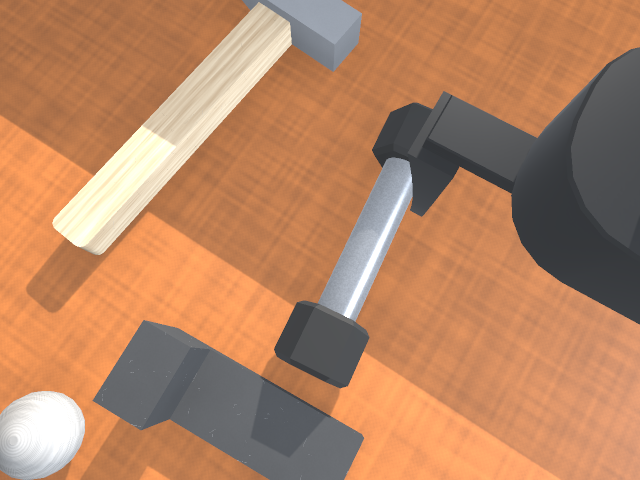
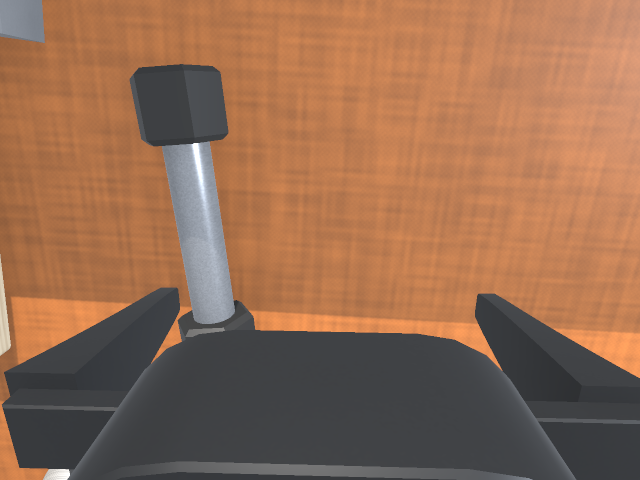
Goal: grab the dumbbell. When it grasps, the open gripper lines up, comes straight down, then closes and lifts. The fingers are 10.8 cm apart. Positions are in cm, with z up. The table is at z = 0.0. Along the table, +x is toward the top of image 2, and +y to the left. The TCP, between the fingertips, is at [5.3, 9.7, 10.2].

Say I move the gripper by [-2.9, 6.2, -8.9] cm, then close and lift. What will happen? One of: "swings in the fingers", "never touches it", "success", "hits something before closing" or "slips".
swings in the fingers

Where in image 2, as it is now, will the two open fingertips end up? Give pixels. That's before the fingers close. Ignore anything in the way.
[133, 274] and [313, 277]
